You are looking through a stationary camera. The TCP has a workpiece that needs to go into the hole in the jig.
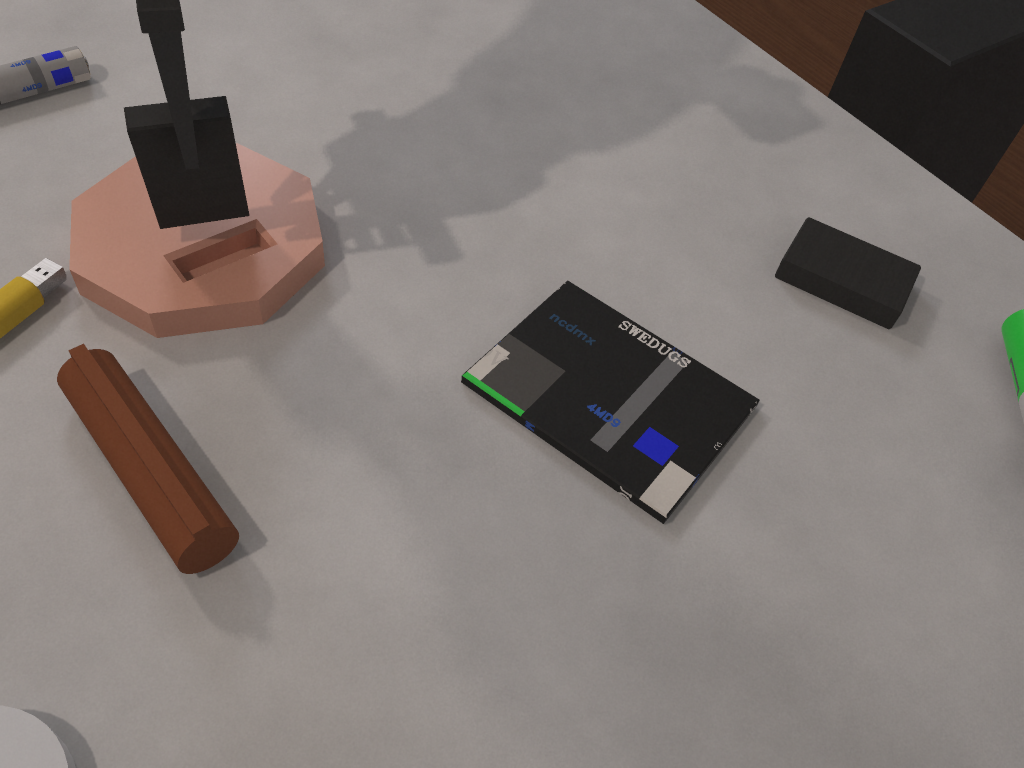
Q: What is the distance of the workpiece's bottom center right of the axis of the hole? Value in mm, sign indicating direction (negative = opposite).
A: -3.1
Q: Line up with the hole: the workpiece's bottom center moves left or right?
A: right
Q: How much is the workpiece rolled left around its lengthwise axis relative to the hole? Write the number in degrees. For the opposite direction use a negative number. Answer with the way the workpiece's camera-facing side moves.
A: 19
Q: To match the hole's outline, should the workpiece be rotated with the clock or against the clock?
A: against
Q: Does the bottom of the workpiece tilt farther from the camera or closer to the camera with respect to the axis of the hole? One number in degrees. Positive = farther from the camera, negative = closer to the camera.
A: 10
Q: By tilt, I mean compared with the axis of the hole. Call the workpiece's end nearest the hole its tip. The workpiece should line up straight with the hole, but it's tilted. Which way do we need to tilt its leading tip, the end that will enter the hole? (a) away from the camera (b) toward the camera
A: b
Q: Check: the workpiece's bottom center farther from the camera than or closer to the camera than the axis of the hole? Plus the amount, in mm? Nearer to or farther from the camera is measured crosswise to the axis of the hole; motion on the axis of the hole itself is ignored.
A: 10.1 mm farther
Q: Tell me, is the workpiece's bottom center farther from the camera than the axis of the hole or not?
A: yes
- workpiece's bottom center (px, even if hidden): (203, 212)
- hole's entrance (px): (221, 249)
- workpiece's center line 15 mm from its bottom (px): (196, 184)
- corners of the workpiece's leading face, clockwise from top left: (159, 209), (243, 197), (247, 216), (162, 228)
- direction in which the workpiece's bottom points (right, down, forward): [-0.13, 0.47, 0.88]
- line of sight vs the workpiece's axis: 40°
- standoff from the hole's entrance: 9.4 mm
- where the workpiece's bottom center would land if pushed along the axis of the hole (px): (208, 232)
